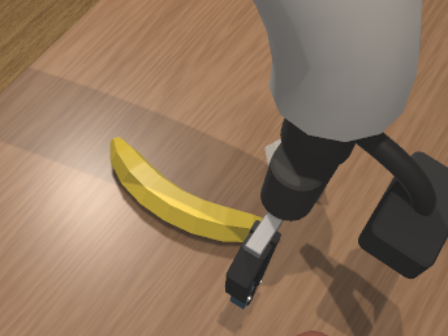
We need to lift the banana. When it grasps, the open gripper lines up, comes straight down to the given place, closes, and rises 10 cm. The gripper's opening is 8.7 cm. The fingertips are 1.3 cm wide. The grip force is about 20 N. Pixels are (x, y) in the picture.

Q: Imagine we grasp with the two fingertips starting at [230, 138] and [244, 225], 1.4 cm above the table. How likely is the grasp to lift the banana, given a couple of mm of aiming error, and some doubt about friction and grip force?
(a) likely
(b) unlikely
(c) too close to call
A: b
